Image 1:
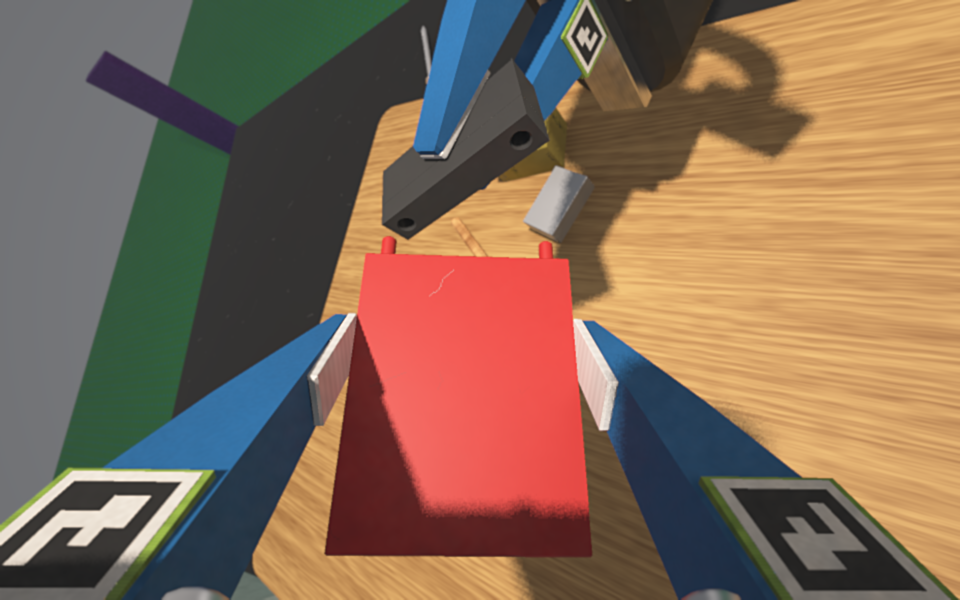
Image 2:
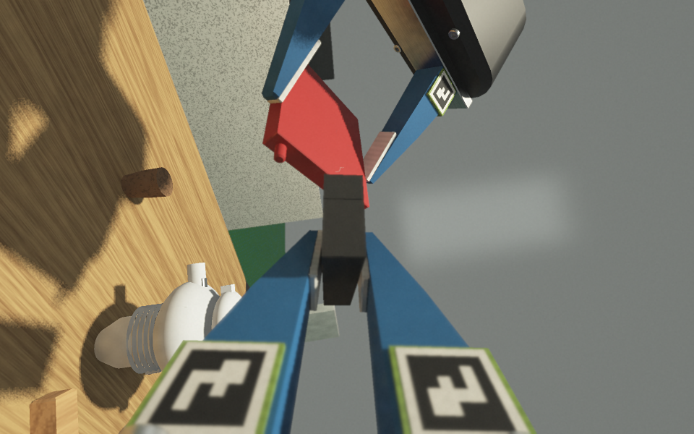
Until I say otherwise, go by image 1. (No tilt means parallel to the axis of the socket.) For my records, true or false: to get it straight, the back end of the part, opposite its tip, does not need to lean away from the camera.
True

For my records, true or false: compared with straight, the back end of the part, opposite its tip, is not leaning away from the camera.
False

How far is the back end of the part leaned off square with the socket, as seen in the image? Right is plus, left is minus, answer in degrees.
-7°

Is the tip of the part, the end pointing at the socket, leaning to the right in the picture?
Yes

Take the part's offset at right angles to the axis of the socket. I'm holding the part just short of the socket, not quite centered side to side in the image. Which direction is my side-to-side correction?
Leftward.

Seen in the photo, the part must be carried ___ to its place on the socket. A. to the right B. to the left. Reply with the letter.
B

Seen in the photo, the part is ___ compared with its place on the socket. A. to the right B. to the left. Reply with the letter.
A

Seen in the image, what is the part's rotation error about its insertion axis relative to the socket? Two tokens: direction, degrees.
clockwise 42

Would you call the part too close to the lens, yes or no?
No
